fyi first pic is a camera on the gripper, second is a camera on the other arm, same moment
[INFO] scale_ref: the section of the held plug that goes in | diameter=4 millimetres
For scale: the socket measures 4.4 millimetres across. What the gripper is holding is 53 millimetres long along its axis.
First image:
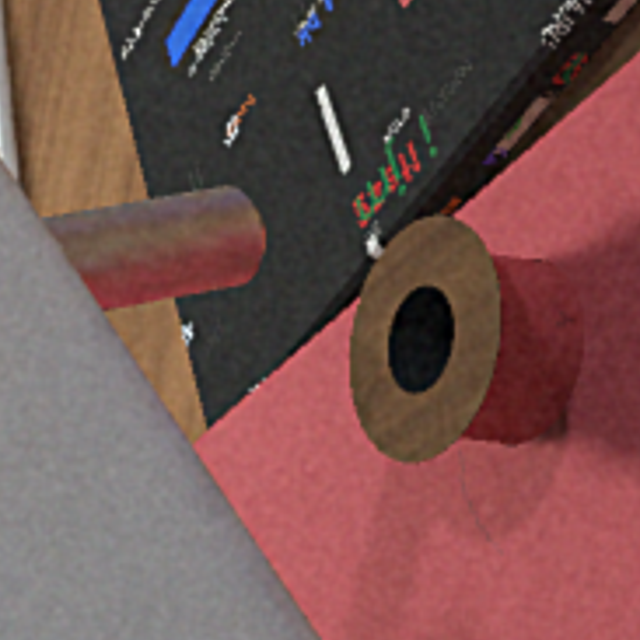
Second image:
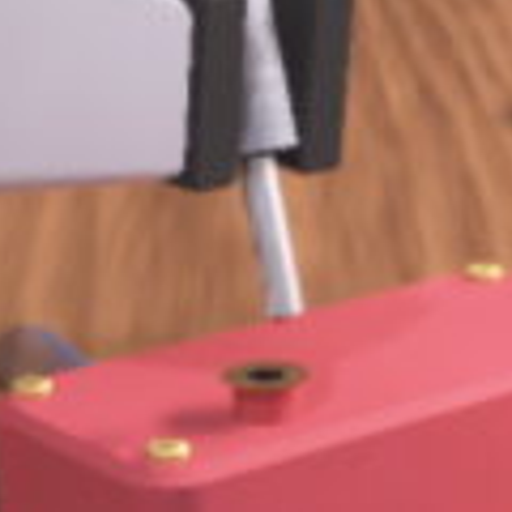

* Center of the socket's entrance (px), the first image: (421, 339)
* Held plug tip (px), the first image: (243, 233)
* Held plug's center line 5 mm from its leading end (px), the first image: (138, 252)
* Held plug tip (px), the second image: (286, 320)
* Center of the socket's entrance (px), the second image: (265, 375)
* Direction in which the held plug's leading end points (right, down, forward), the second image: [0.18, 0.97, 0.19]
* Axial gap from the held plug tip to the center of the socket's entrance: 7.2 mm
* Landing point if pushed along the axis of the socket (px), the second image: (288, 383)
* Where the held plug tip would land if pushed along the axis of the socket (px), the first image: (401, 255)
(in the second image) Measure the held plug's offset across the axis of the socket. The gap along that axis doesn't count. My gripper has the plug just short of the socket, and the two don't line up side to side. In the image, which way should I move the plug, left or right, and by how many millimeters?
Left, 2.5 mm
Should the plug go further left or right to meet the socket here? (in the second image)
left
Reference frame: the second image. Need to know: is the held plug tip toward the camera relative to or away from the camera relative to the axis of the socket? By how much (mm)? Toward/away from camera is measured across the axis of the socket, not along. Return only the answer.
3.2 mm toward
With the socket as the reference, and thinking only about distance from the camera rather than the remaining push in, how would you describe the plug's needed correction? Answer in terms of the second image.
Further from the camera
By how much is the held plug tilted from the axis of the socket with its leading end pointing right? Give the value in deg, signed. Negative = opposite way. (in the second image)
+9
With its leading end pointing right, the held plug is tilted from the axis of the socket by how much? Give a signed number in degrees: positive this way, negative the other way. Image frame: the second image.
+9
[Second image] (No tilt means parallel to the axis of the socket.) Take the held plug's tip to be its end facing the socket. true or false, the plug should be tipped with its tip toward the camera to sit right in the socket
false
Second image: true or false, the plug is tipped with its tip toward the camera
true
